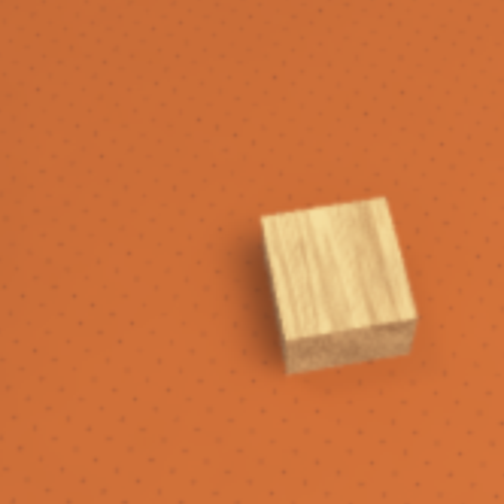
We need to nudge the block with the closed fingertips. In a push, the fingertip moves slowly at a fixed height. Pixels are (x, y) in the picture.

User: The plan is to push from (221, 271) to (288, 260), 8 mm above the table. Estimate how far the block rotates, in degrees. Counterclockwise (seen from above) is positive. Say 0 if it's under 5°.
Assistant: -25
